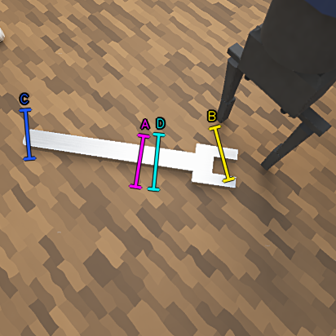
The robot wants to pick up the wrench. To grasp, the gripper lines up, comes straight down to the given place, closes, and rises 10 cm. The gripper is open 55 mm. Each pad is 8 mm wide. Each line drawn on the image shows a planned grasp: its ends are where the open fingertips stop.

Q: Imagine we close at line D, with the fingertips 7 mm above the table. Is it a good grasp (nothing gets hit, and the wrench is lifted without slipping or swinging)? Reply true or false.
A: true
